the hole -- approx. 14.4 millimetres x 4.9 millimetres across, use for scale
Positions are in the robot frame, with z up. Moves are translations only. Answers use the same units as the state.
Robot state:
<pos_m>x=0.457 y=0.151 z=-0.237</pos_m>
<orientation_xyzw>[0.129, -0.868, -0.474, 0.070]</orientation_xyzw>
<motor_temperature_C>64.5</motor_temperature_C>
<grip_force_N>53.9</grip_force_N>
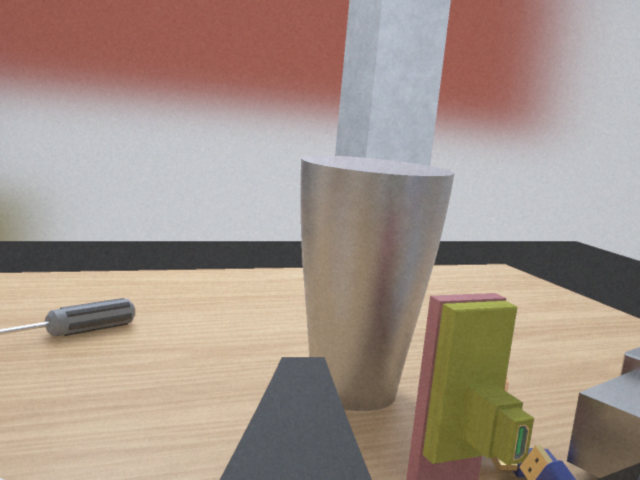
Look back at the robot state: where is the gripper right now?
x=0.457 y=0.151 z=-0.237
